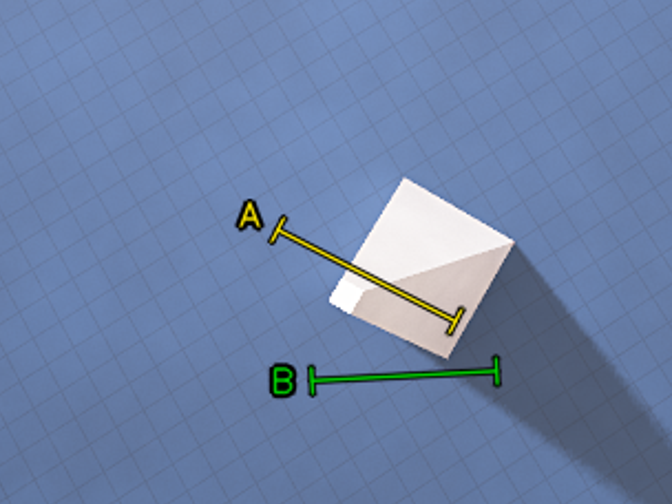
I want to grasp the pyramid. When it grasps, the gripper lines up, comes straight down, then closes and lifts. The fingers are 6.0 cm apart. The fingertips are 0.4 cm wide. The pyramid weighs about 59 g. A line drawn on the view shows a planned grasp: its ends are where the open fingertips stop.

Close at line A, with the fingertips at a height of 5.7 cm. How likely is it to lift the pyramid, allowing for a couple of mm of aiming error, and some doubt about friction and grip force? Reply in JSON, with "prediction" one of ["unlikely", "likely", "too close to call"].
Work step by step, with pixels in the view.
Open fingertips: (277, 229) and (455, 321)
Way in: clear.
The fingers overlap it by 2.3 cm from their tips.
Width at the pads: 1.8 cm
Once gripped, the pads press on it about 15° from head-on.
Weight: about 59 g
Center of mass: (406, 274), 0.2 cm horizontally from the middle of where it's gripped
The pads can hold that.
Answer: {"prediction": "likely"}
